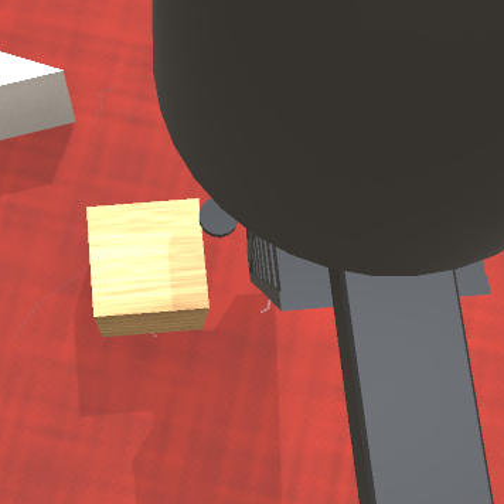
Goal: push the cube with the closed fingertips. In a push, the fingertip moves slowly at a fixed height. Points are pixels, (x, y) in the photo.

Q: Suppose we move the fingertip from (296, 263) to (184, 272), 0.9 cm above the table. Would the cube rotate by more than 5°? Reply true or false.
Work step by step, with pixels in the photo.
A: In the photo, it goes mostly left.
The center of mass is at (147, 271). Projected to the push's height, it's at (148, 276).
The push's line passes through the center of mass.
Pushing left, through the center of mass, slides it with almost no turn.
Answer: false
